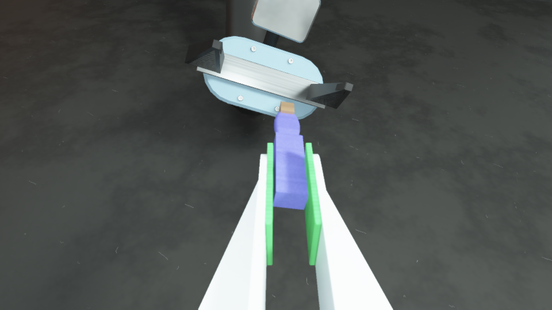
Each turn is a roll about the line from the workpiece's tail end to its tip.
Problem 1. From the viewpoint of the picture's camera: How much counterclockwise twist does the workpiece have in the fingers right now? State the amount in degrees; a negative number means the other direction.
-10

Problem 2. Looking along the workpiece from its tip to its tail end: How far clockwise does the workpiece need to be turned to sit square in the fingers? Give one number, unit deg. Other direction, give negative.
10
